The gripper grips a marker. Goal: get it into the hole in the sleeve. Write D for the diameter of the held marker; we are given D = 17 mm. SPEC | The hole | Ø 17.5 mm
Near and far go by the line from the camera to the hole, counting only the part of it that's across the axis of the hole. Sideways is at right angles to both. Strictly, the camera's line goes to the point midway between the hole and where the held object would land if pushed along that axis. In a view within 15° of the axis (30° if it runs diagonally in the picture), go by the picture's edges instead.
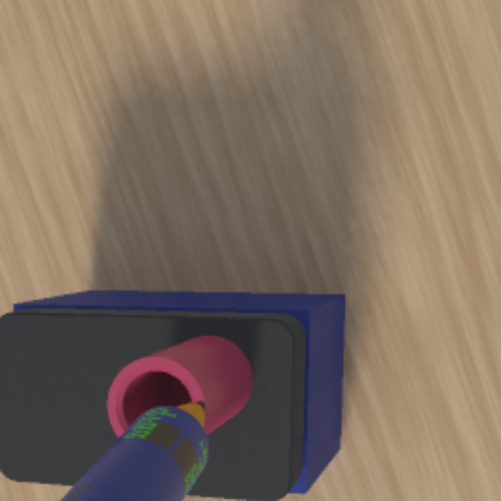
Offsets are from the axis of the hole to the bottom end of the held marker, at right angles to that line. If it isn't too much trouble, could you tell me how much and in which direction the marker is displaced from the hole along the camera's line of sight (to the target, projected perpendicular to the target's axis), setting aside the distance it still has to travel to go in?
11.2 mm toward the camera

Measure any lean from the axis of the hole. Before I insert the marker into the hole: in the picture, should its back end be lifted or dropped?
Lifted
